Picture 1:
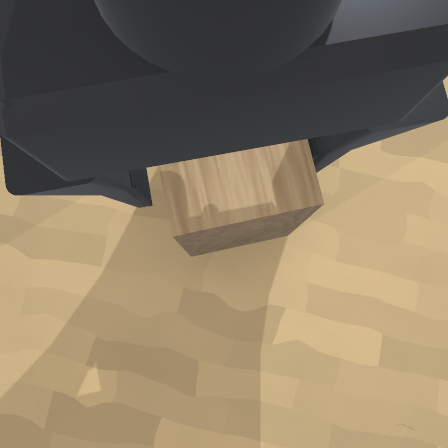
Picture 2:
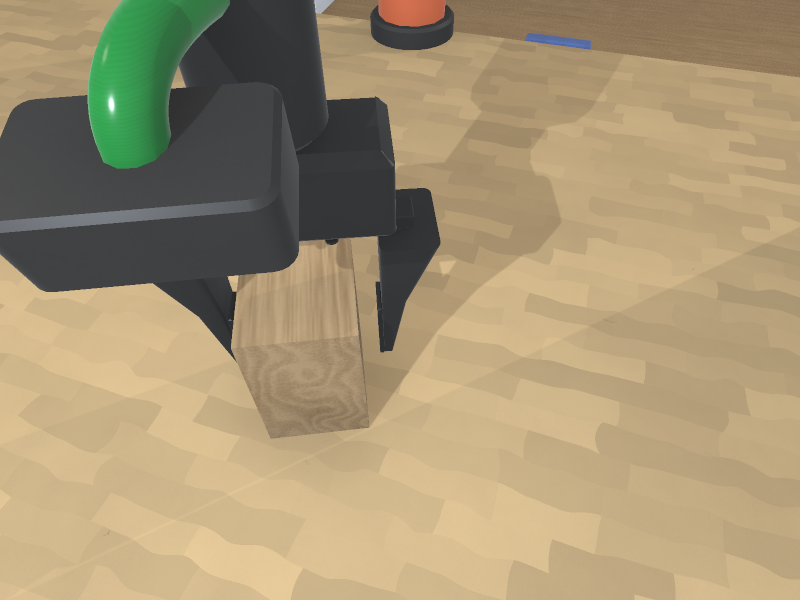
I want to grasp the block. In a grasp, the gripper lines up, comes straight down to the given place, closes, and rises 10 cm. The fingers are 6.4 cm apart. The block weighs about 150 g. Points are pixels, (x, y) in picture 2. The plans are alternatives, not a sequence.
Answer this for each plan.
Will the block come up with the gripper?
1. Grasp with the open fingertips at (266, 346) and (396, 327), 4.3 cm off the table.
No
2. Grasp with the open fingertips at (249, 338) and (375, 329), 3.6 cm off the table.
Yes
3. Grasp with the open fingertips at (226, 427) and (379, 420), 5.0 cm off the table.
No
